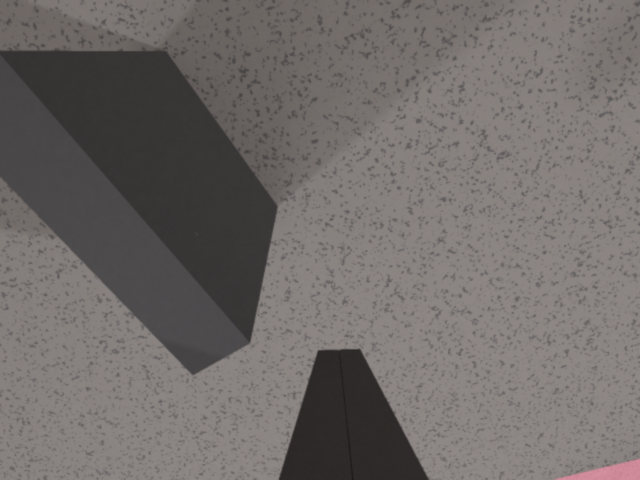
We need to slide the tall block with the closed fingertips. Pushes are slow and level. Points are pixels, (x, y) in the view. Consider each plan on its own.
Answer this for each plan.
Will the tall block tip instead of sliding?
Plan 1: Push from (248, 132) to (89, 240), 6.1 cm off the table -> Yes
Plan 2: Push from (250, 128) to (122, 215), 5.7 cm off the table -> Yes
